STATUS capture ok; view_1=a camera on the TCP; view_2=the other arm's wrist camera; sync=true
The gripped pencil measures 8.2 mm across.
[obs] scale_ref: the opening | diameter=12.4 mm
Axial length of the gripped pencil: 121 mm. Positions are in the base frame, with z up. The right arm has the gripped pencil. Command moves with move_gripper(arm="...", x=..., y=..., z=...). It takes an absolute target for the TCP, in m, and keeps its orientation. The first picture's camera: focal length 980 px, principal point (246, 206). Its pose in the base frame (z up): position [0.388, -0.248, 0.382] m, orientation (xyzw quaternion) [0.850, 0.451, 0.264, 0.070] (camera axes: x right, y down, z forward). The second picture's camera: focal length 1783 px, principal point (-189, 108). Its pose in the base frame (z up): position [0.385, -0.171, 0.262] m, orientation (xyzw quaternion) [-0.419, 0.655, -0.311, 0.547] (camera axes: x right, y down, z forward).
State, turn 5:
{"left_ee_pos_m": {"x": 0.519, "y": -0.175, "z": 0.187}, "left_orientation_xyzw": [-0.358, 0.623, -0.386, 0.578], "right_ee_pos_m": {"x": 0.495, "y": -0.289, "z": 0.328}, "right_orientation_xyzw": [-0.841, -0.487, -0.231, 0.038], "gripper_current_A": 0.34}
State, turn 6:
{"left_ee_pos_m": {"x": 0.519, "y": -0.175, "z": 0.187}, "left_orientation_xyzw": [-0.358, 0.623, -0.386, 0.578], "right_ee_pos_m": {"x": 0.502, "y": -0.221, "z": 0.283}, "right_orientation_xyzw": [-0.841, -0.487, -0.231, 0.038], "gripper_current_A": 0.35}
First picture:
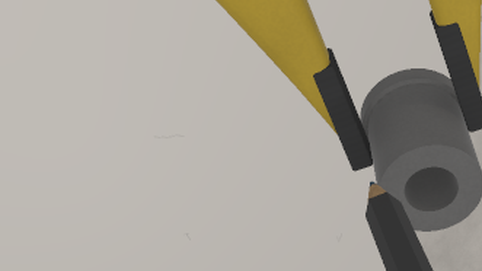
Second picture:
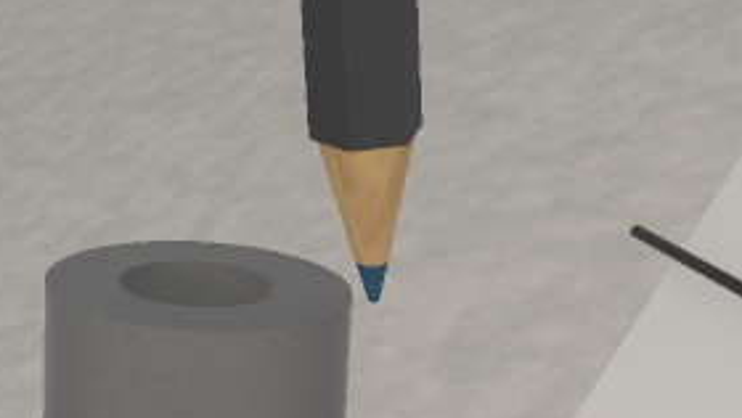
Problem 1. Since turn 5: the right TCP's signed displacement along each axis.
{"x": 0.007, "y": 0.068, "z": -0.045}

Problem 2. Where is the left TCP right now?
{"x": 0.519, "y": -0.175, "z": 0.187}

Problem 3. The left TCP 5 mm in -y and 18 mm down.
move_gripper(arm="left", x=0.519, y=-0.180, z=0.169)
